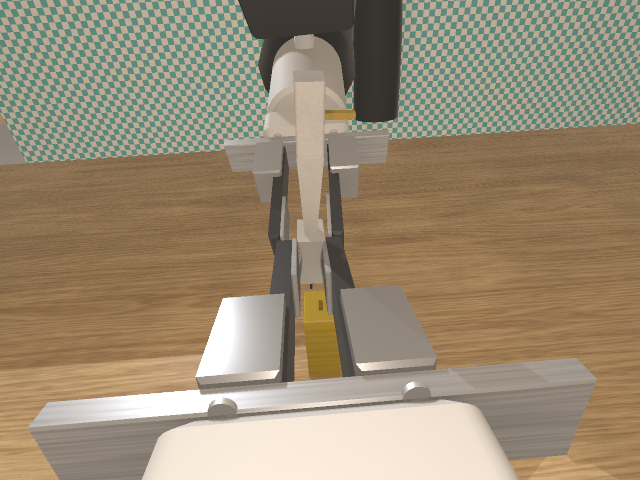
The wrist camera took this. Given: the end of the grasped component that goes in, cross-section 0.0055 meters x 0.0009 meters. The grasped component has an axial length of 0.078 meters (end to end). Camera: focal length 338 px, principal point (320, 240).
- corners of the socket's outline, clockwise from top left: (318, 299), (322, 299), (323, 310), (318, 310)
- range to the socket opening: 14.1 cm
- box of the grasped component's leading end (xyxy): [309, 279, 312, 289]

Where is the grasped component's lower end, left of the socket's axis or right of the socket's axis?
left

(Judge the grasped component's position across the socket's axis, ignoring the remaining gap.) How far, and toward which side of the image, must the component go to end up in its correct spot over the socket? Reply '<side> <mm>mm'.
right 3.4mm
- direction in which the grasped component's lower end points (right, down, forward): [-0.01, 0.77, 0.63]
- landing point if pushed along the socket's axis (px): (312, 300)
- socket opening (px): (320, 304)

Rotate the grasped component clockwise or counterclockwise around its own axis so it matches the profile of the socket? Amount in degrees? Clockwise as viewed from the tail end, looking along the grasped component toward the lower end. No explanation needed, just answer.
clockwise, 2 degrees

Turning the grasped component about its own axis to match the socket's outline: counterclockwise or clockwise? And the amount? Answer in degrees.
clockwise, 2 degrees

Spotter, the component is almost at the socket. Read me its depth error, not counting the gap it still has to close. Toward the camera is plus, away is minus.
-2.9 mm

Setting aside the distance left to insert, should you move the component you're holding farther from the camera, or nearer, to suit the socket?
Nearer

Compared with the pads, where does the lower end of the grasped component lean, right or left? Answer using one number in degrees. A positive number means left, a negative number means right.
2
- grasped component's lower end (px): (311, 284)

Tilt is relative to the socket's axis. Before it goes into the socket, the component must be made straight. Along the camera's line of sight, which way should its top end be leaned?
Away from the camera

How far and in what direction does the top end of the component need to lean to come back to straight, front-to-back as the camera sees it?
8° away from the camera
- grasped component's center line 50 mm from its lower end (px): (309, 173)
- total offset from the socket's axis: 0.0045 m
